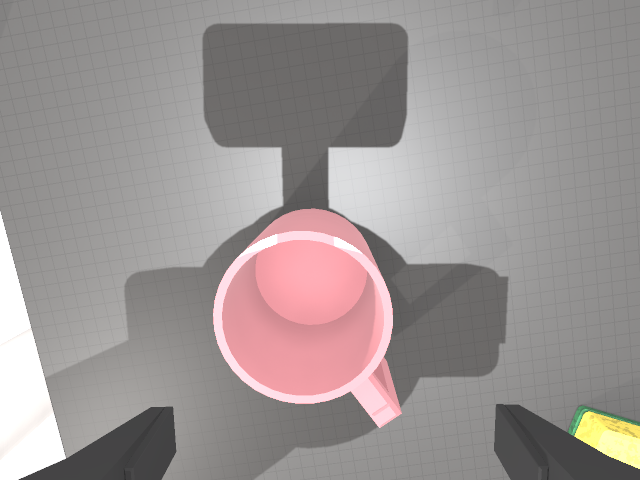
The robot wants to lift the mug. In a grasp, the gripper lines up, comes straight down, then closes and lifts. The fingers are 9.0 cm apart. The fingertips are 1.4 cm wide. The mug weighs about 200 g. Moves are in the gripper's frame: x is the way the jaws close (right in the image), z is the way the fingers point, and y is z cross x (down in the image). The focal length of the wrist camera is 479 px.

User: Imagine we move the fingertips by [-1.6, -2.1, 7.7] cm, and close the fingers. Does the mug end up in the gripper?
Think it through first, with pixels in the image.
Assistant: Open fingertips: [192, 288] and [399, 285]
Their height above the table: 7.1 cm
Way in: clear.
The fingers overlap it by 2.0 cm from their tips.
Width at the pads: 7.0 cm
Once gripped, the pads press on it head-on.
Weight: about 200 g
Center of mass: [315, 296], 1.4 cm horizontally from the middle of where it's gripped
The pads can hold that.
Answer: Yes

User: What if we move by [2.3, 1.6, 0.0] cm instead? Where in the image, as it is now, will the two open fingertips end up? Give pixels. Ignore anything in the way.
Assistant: [257, 479] and [573, 478]

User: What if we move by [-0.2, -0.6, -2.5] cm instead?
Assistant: [132, 464] and [525, 462]

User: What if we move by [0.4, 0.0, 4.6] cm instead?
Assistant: [225, 361] and [463, 359]

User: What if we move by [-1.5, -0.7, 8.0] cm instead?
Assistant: [197, 317] and [399, 314]

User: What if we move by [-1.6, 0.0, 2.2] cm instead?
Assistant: [147, 392] and [420, 389]

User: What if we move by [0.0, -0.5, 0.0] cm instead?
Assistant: [174, 412] and [495, 410]
